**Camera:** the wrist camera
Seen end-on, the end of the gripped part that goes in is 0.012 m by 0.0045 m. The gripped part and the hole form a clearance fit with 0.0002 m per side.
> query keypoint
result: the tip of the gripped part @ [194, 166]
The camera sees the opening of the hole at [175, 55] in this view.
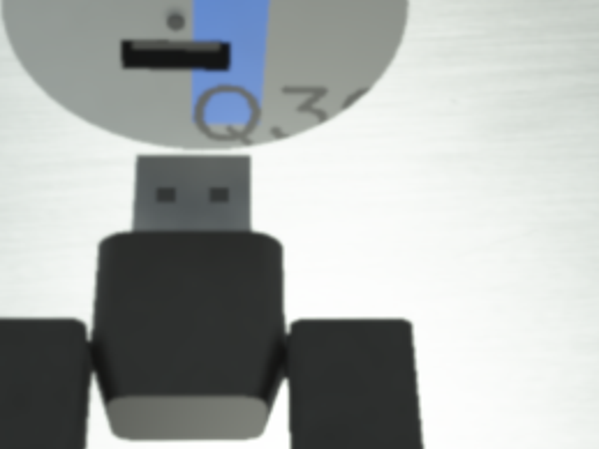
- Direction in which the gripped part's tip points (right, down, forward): [0.00, -0.77, 0.63]
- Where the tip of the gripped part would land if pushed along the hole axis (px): [196, 52]
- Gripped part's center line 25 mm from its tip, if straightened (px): [190, 373]
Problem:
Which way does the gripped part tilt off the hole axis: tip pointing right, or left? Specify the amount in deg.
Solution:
0°
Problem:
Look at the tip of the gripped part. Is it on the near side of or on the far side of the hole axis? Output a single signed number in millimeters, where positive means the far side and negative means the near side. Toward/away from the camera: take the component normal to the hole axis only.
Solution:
-1
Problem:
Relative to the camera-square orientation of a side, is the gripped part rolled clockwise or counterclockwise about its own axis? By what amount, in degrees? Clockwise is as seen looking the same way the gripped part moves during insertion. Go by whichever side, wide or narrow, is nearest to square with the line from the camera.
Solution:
Counterclockwise, 2°
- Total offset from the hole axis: 2 mm
